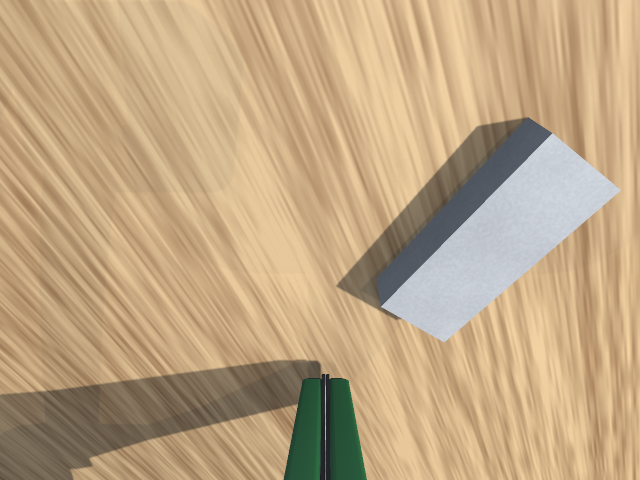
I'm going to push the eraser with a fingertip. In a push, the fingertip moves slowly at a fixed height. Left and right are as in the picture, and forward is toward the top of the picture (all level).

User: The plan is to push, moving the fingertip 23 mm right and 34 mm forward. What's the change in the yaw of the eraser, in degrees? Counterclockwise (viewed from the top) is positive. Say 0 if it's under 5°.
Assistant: 0

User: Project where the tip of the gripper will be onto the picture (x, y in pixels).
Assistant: [418, 306]
